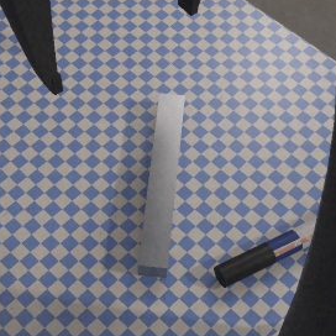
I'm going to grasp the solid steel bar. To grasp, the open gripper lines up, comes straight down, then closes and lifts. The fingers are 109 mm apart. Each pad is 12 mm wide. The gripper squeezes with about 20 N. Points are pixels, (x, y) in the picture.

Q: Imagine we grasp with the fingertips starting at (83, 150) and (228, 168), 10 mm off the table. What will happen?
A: It's held firmly, and lifts cleanly.
